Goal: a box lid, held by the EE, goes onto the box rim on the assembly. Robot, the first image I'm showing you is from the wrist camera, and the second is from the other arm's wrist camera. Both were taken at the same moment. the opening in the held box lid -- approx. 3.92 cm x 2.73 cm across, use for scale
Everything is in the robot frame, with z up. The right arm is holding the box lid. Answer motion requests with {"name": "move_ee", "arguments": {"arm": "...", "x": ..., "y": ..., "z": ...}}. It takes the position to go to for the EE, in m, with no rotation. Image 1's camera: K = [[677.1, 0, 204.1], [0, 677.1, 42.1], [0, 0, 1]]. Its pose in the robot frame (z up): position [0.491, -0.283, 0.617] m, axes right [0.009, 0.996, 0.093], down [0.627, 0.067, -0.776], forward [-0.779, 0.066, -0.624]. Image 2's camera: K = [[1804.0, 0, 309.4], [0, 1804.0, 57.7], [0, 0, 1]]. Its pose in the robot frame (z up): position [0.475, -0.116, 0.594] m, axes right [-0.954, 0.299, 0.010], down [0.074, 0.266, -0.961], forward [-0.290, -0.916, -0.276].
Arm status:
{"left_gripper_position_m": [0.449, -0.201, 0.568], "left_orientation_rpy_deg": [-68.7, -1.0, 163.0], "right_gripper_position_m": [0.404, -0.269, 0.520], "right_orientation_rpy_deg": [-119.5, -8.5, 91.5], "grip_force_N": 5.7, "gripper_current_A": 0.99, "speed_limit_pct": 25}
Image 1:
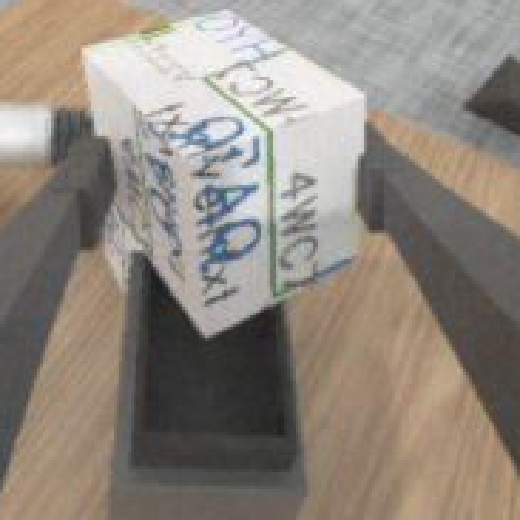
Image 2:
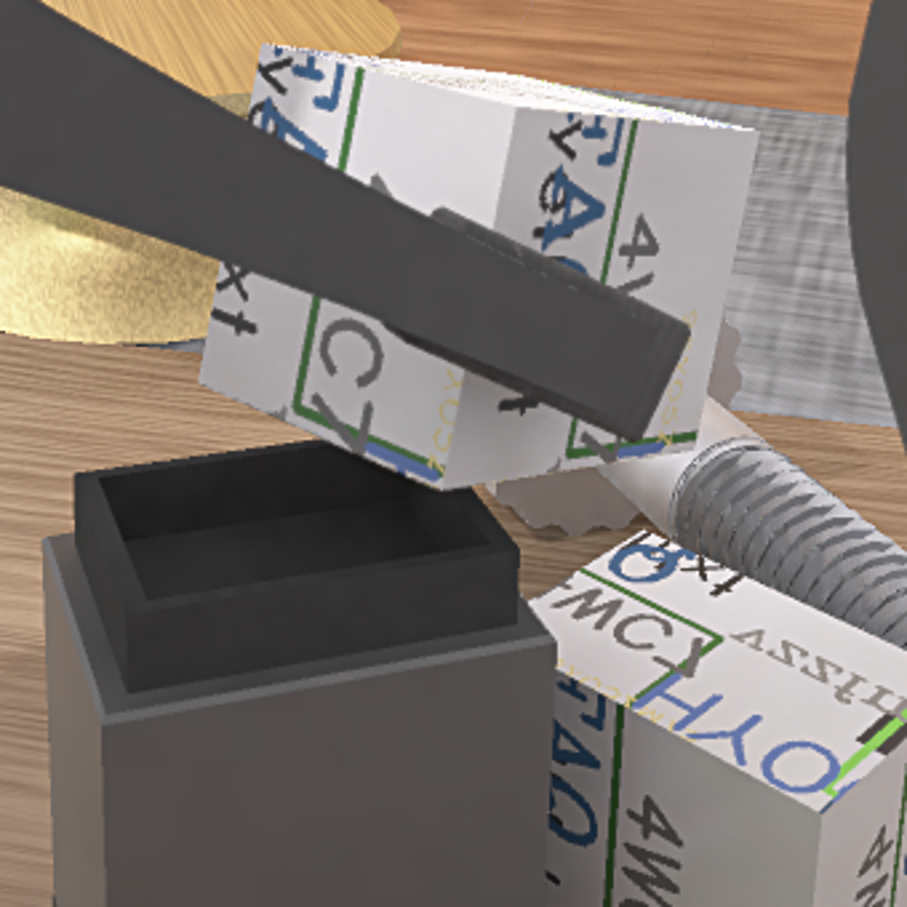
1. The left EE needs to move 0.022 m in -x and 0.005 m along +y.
{"name": "move_ee", "arguments": {"arm": "left", "x": 0.427, "y": -0.196, "z": 0.568}}

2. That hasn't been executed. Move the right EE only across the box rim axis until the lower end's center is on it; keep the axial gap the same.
{"name": "move_ee", "arguments": {"arm": "right", "x": 0.421, "y": -0.270, "z": 0.520}}
